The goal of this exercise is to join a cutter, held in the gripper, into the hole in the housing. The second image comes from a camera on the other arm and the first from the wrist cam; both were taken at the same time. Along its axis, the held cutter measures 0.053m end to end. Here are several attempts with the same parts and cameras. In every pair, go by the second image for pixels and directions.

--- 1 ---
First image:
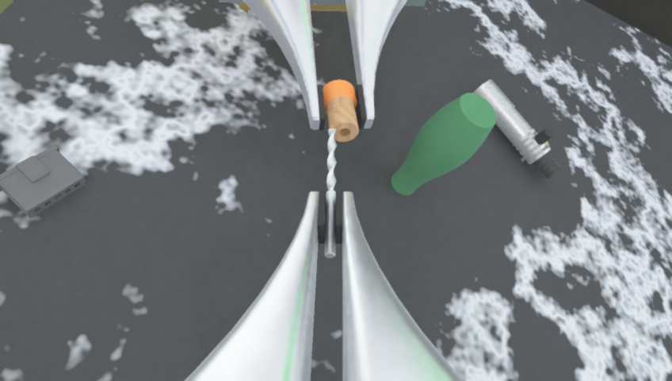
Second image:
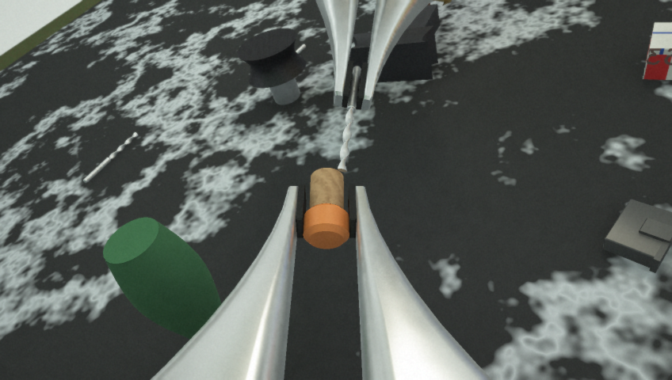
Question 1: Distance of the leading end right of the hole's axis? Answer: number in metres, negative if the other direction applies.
0.0050

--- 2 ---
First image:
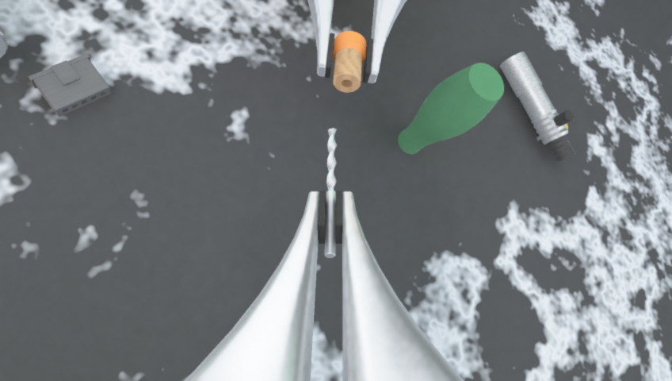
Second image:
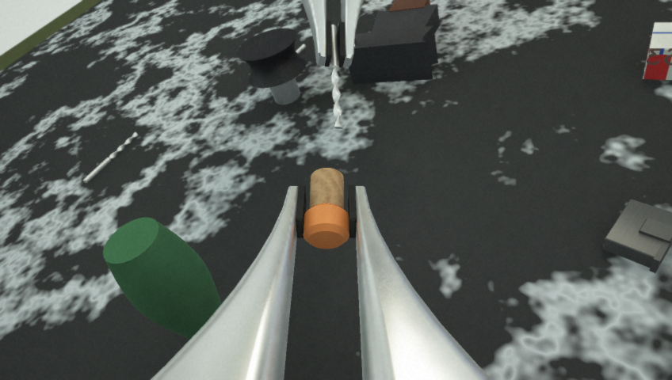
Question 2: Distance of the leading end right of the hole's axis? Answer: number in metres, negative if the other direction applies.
0.0040
